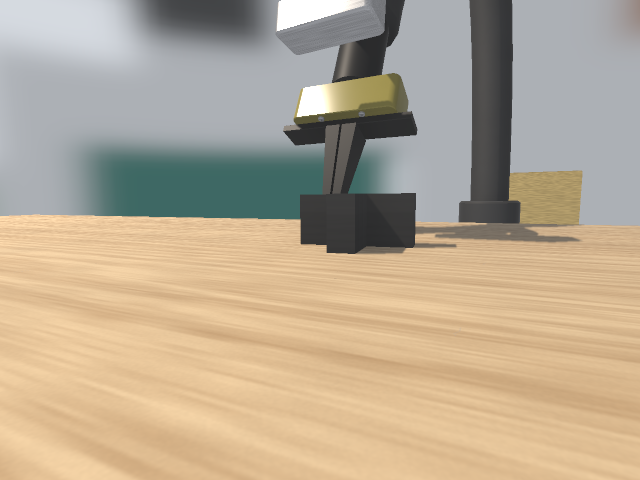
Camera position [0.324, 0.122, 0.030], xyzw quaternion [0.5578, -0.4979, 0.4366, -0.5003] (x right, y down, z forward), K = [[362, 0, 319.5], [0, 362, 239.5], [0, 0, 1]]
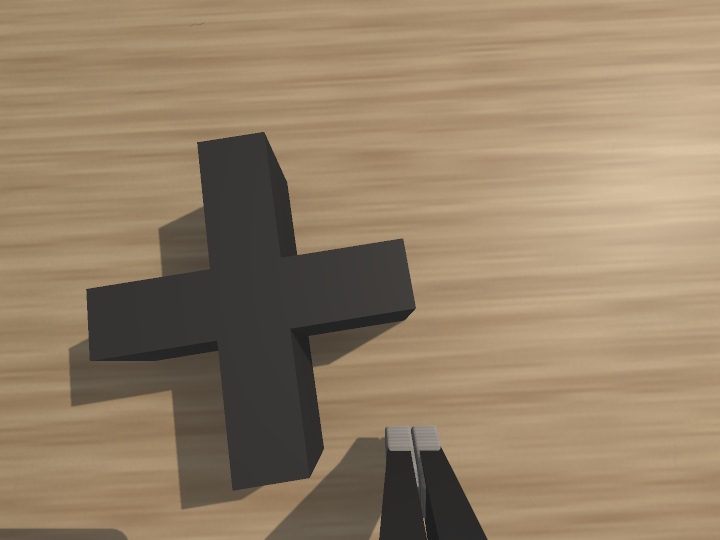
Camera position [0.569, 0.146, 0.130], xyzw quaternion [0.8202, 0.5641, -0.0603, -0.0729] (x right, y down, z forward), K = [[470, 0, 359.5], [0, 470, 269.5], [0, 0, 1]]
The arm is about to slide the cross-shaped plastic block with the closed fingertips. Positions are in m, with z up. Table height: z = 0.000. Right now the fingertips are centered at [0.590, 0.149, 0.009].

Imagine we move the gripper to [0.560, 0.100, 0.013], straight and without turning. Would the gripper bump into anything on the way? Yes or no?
Yes

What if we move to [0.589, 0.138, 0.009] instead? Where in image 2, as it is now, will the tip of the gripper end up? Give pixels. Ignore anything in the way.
[367, 452]

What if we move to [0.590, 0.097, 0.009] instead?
[209, 519]

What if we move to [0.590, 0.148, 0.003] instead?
[405, 436]
